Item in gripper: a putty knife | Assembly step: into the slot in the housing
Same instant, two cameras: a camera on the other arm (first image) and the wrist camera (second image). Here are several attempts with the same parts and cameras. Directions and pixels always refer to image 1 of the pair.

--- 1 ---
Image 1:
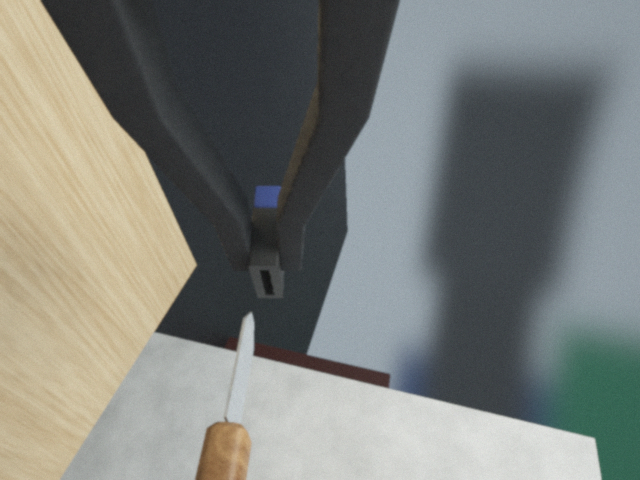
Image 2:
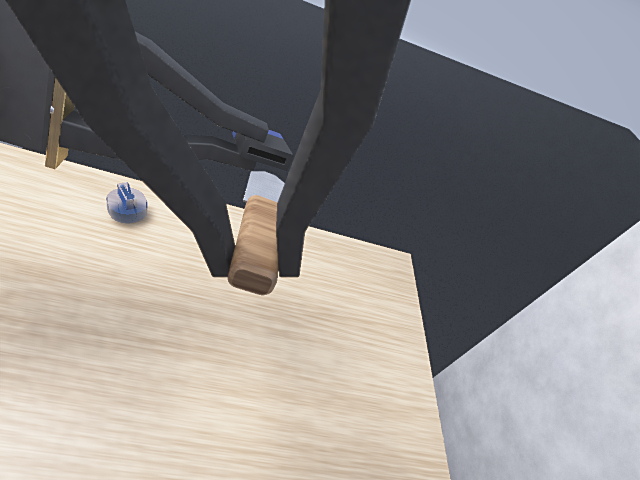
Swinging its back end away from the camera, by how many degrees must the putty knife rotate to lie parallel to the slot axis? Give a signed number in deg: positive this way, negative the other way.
14

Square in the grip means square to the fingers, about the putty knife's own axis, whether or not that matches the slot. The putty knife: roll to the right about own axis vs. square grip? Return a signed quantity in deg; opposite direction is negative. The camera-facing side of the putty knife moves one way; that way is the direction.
22

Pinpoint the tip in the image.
(252, 317)

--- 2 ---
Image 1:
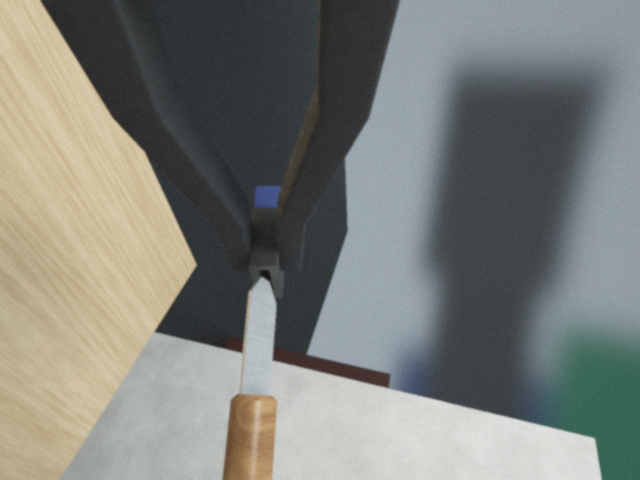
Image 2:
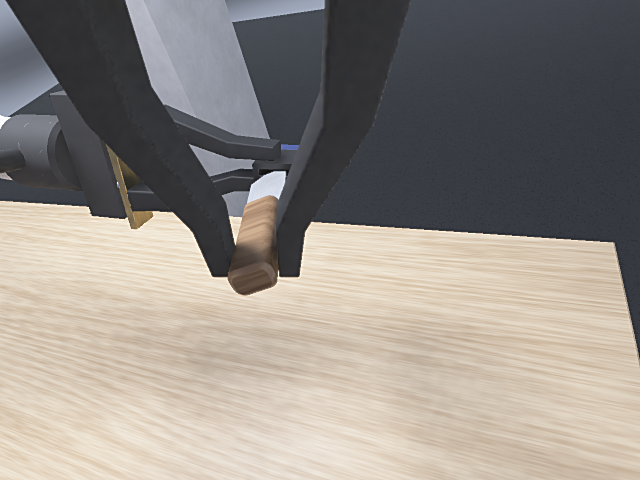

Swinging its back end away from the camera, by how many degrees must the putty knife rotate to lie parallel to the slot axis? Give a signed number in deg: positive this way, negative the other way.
-9

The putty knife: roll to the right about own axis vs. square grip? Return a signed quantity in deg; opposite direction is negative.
-23

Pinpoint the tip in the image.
(265, 279)

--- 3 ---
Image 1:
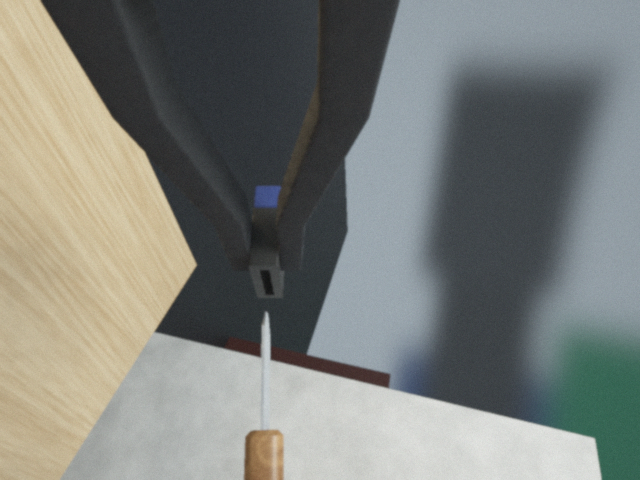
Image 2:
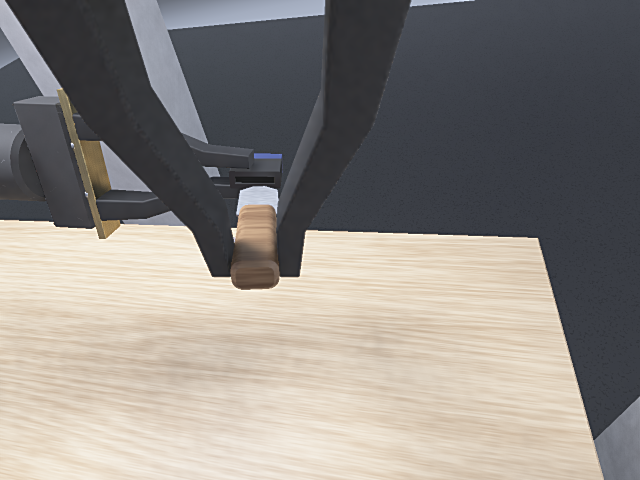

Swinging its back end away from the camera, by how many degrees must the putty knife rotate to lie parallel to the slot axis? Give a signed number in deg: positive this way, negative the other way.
-4

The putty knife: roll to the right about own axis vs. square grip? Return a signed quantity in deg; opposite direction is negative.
0

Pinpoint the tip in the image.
(266, 313)

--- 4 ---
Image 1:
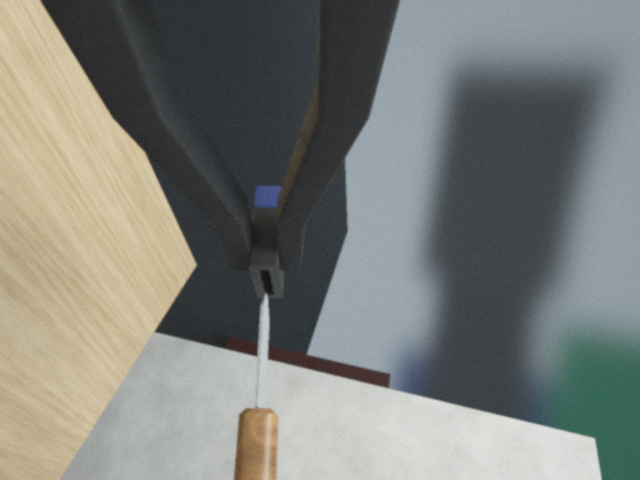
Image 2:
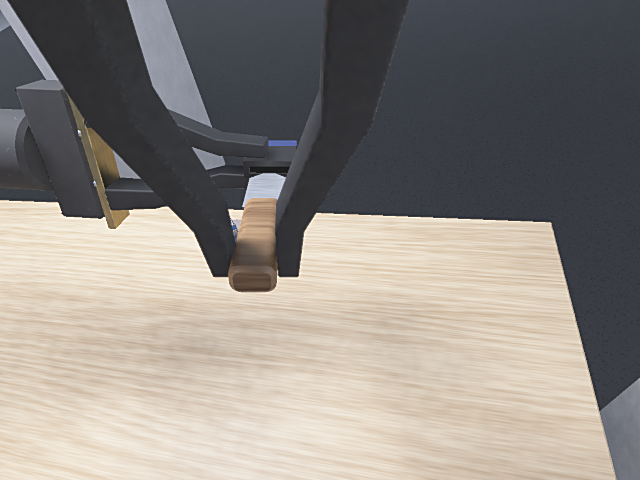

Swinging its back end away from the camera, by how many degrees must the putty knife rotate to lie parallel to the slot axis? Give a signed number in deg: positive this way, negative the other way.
0

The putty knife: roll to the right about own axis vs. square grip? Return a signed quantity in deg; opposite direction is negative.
0

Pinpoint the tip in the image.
(266, 296)

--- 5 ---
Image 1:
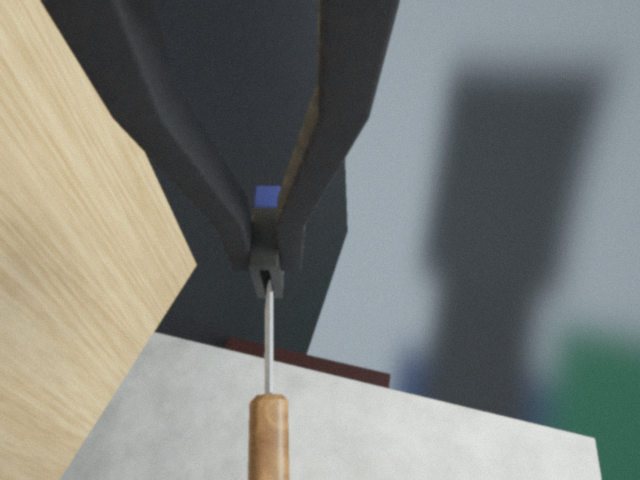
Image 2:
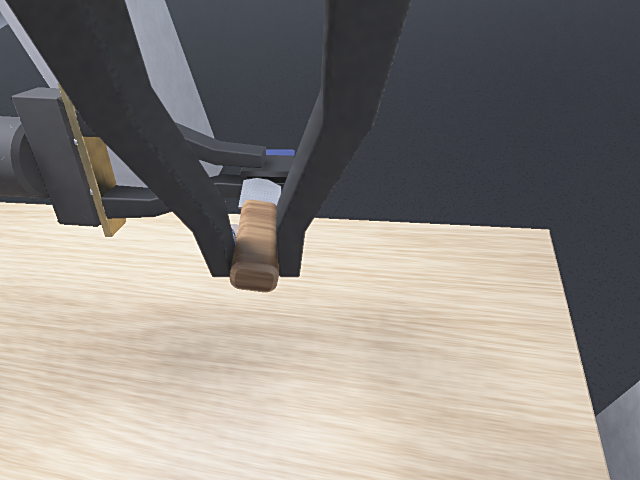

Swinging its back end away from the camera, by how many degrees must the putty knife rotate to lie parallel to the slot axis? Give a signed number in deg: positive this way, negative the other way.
-2

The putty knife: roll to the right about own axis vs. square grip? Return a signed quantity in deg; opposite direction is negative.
11

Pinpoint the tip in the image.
(268, 283)

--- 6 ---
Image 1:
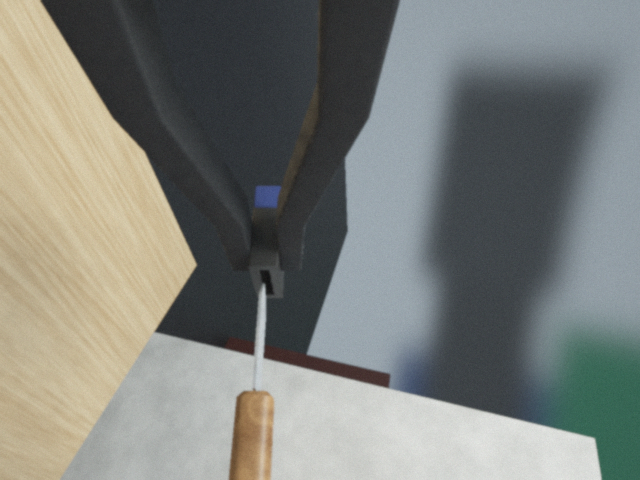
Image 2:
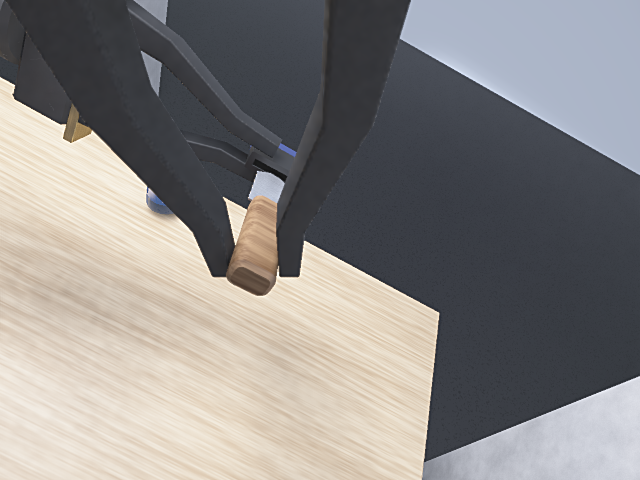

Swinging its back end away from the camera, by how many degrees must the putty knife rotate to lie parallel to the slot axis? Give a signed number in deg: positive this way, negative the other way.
2

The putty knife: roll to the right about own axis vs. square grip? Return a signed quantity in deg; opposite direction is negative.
32

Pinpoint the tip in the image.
(263, 286)
